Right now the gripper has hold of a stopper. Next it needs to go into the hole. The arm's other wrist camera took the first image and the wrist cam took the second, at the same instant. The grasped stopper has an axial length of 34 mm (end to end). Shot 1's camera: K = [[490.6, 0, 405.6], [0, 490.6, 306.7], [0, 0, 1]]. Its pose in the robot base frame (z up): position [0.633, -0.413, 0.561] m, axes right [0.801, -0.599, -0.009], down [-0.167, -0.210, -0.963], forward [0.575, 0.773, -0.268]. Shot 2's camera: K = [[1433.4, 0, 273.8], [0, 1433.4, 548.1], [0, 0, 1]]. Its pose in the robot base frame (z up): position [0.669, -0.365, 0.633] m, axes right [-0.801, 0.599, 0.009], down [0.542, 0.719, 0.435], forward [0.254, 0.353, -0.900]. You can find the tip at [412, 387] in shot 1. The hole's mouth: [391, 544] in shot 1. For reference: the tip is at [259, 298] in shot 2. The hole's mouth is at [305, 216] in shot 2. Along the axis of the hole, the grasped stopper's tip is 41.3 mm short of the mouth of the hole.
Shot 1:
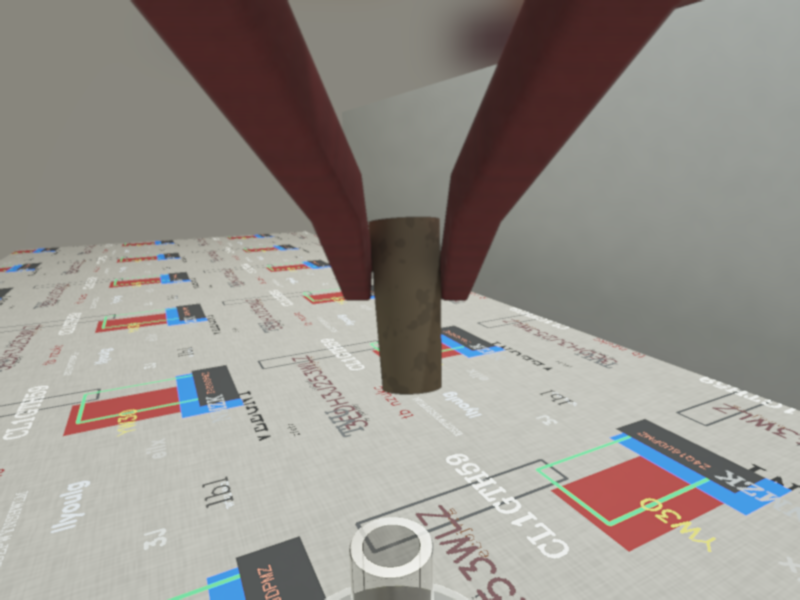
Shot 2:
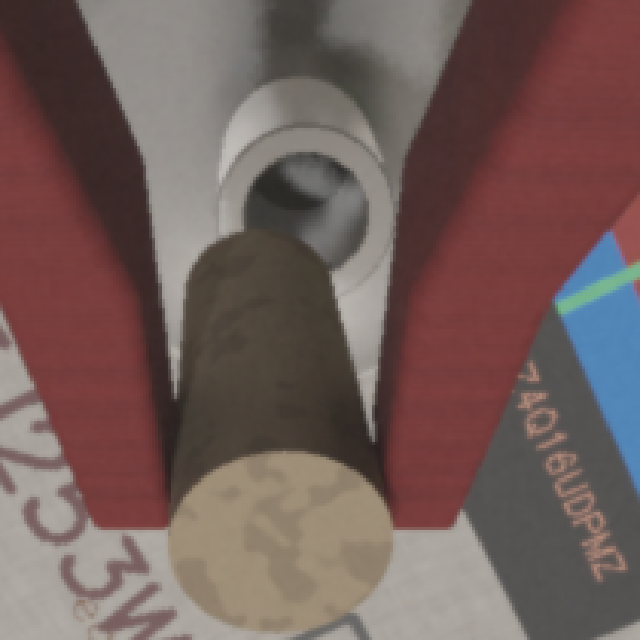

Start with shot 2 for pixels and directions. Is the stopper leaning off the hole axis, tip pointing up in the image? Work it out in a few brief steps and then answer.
Tip at [259, 298]
30 mm back along its center line: [277, 509]
If it were straight, that would be at [258, 429]
The difference has a component of 83.6 px down in the image
At about 14.32 px/mm, that's 83.6 / 14.32 = 5.8 mm
Its back end leans asin(5.8 / 30) = 11° that way, so its tip points up in the image
Final answer: yes
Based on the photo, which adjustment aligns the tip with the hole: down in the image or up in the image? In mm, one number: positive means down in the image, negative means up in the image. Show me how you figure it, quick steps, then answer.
Tip at [259, 298], hole at [305, 216]
Gap along the axis ≈ 41.3 mm
Pushed straight in, it lands at [259, 192]
Its miss has a component of 24.5 px up in the image
Scale that way ≈ 9.25 px/mm
Offset = 24.5 / 9.25 = 2.6 mm
Final answer: +2.6
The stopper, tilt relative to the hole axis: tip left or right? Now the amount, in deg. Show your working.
Tip at [259, 298]
30 mm back along its center line: [277, 509]
If it were straight, that would be at [258, 429]
The difference has a component of 18.8 px right
At about 15.5 px/mm, that's 18.8 / 15.5 = 1.2 mm
Its back end leans asin(1.2 / 30) = 2° that way, so its tip points left
Final answer: left, 2 degrees
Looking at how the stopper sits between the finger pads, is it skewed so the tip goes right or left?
left
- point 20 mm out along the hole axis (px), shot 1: [389, 470]
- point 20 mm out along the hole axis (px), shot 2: [311, 263]
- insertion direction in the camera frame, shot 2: [-0.01, -0.44, 0.90]
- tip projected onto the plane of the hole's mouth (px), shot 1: [413, 553]
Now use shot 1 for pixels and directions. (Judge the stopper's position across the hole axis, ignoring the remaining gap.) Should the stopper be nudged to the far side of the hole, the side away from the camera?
Yes
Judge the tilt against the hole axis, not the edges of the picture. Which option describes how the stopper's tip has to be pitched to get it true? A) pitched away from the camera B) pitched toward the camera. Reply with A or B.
A
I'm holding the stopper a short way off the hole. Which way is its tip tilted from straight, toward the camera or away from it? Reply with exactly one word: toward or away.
toward
